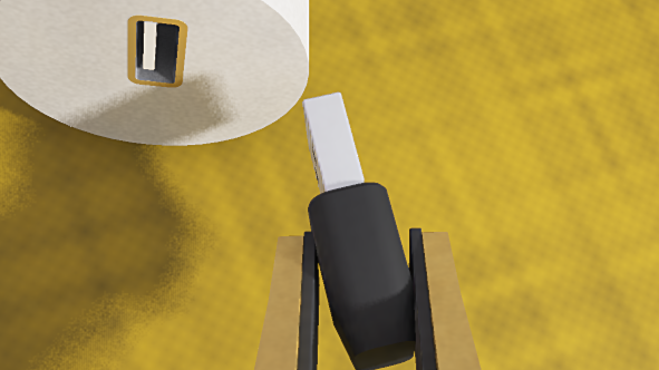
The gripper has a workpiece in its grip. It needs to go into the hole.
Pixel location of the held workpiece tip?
(323, 119)
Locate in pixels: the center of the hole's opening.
(156, 53)
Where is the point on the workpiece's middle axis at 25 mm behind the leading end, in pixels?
(374, 316)
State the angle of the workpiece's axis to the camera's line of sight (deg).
62.4°
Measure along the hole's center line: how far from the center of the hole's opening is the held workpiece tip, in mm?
8.5 mm
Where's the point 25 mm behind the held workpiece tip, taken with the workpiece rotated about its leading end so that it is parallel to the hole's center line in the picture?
(325, 319)
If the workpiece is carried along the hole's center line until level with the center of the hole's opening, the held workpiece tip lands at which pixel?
(322, 59)
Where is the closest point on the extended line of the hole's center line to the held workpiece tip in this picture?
(152, 114)
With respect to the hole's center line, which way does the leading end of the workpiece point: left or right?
Left
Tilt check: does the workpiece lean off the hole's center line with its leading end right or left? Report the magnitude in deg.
Left, 12.6°
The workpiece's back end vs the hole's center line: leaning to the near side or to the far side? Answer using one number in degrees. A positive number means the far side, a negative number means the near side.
+1.2
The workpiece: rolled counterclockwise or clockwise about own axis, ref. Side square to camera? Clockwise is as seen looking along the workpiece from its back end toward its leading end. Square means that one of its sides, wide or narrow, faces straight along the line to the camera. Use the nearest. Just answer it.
Clockwise
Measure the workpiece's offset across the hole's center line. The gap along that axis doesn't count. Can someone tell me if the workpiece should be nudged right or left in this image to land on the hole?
It should be nudged left.
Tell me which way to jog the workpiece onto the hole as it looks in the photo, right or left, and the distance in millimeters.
Left, 20.2 millimeters
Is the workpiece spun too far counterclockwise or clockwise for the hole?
Counterclockwise
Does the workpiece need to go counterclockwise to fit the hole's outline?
No
